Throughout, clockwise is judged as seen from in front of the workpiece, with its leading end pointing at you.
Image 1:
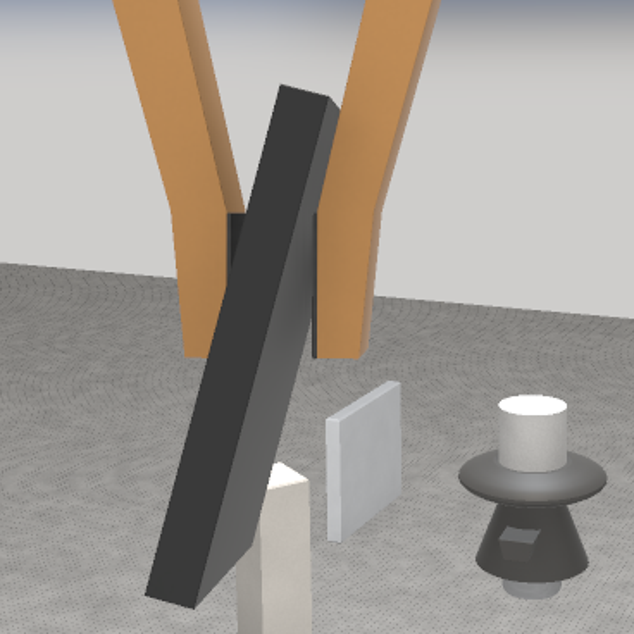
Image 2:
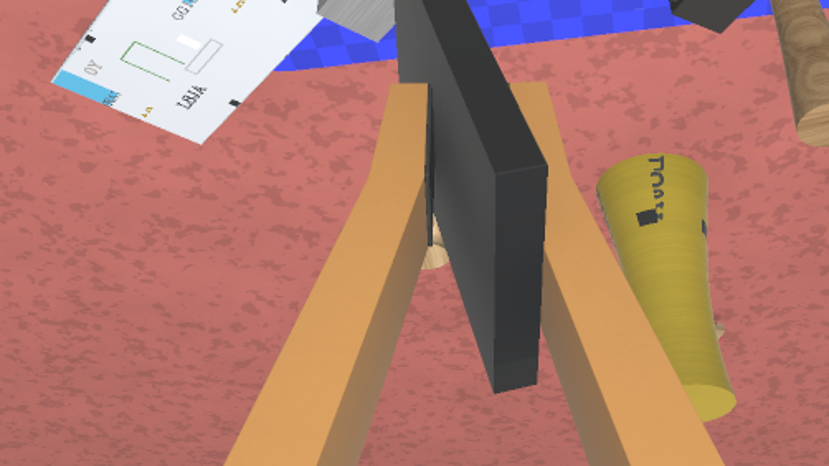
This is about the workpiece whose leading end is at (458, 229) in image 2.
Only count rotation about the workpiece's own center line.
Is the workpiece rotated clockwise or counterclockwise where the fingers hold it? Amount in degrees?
Clockwise, 14°
